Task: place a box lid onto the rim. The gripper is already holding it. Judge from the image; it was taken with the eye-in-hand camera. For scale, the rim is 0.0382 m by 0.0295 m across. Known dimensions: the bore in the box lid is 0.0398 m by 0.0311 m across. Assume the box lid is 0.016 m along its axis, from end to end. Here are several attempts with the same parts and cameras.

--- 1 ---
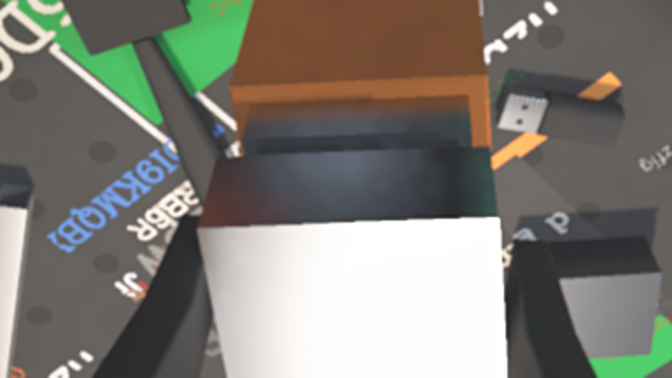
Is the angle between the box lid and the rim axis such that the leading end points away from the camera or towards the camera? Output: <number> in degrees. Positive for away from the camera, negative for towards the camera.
0.0

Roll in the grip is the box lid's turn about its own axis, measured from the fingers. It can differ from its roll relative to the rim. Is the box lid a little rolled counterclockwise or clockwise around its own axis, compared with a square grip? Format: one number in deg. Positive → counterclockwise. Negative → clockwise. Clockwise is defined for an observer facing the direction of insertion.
7.9

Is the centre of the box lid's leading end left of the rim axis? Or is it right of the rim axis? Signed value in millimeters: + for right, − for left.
0

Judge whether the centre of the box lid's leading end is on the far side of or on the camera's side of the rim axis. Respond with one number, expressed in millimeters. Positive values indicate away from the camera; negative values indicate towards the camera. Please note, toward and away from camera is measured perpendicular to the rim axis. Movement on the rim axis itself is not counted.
1

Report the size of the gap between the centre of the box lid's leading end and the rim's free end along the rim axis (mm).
7 mm

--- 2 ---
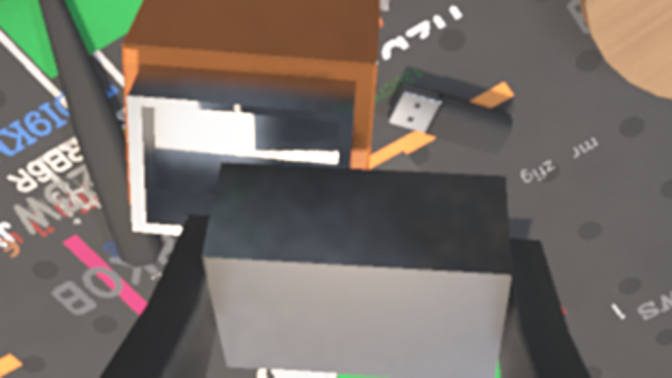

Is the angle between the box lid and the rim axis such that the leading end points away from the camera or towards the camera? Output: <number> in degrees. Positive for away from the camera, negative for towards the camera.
-16.2

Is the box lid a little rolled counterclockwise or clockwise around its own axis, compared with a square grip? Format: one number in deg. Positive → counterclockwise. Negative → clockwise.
2.8

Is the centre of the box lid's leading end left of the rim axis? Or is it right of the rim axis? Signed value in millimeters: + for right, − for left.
22

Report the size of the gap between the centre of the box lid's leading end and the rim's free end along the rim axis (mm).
10 mm
